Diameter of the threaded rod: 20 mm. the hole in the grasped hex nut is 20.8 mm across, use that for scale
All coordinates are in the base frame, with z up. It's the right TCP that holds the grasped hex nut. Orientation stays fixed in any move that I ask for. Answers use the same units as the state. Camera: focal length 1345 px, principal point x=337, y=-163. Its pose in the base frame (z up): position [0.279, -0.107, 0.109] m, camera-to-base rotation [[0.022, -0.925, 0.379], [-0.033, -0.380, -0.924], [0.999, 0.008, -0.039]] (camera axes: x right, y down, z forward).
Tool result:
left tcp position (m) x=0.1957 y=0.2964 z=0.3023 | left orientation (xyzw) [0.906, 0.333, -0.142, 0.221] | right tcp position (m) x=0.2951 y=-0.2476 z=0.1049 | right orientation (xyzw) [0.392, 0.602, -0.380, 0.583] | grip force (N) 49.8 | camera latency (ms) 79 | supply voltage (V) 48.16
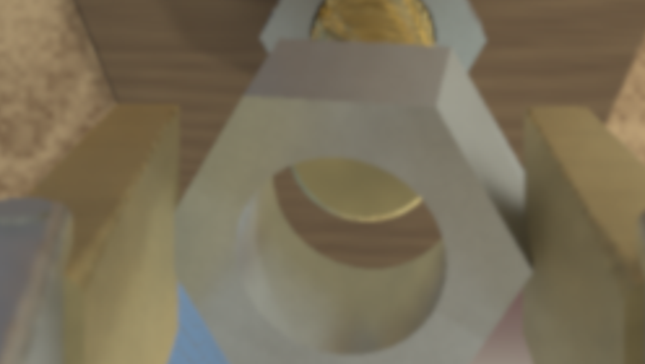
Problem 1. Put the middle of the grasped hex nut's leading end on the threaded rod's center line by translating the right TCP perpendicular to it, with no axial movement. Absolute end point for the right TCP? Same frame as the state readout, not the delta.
x=0.2953 y=-0.2475 z=0.1047

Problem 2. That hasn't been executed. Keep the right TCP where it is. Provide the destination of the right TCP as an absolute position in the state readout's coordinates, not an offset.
x=0.2951 y=-0.2476 z=0.1049
